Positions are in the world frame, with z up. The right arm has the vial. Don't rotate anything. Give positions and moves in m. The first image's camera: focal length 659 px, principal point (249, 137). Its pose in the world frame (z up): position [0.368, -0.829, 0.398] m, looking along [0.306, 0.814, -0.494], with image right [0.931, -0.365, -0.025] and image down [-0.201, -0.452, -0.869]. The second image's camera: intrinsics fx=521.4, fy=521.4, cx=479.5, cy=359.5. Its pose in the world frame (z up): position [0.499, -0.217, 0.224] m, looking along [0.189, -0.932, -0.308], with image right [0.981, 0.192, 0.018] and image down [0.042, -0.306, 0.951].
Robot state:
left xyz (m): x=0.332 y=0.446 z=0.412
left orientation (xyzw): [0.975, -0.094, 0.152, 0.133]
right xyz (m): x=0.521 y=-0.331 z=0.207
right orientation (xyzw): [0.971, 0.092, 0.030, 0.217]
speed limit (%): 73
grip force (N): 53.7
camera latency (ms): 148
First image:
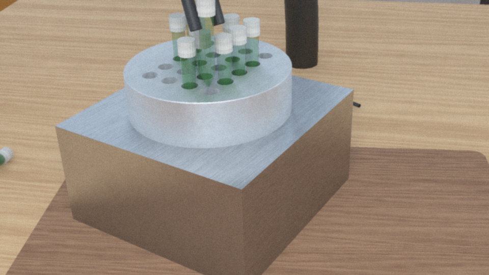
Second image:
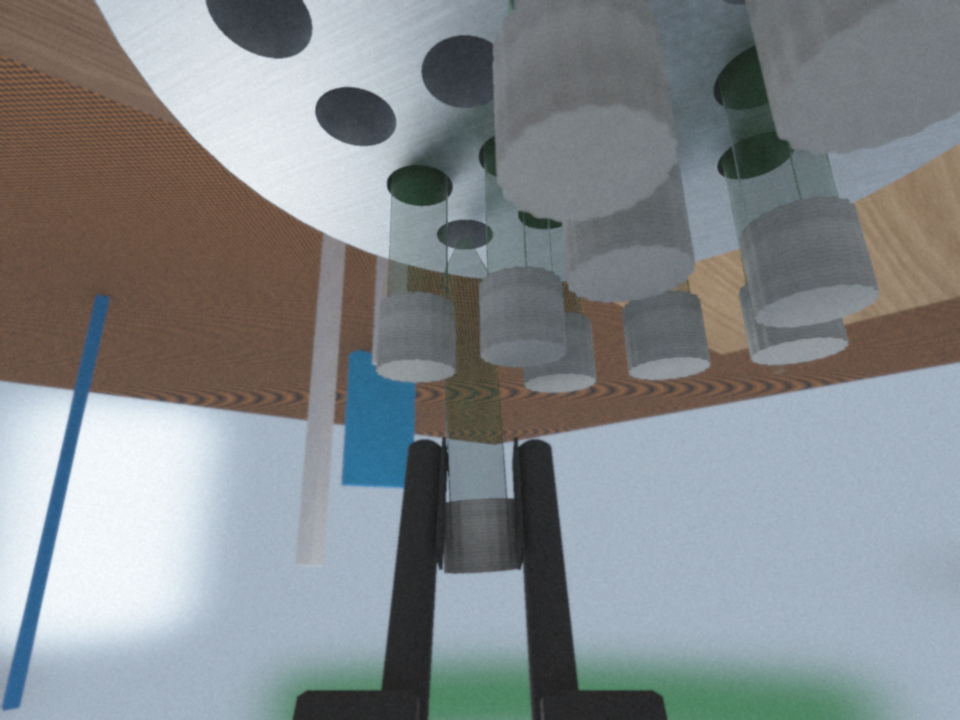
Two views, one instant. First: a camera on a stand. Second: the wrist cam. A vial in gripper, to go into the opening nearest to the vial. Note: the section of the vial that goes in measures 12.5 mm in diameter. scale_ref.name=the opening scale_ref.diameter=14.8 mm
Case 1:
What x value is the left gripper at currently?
0.332 m
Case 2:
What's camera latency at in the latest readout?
148 ms
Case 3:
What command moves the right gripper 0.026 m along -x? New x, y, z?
x=0.495 y=-0.331 z=0.207
